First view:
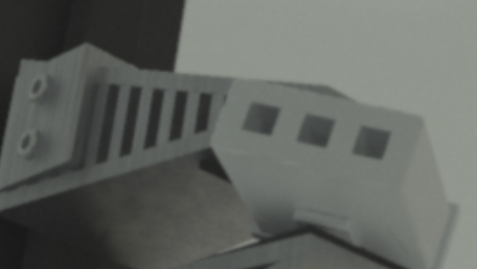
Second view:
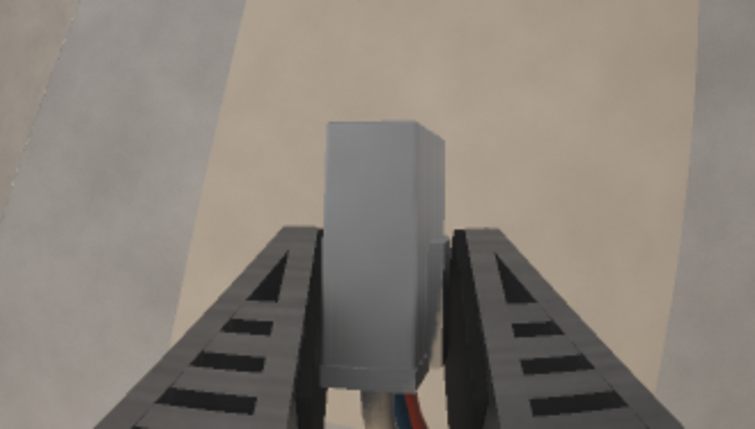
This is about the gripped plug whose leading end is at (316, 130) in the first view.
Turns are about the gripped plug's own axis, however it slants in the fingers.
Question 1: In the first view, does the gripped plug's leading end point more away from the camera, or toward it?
toward
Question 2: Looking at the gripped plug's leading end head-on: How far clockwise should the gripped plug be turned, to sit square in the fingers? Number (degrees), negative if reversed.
-12.2
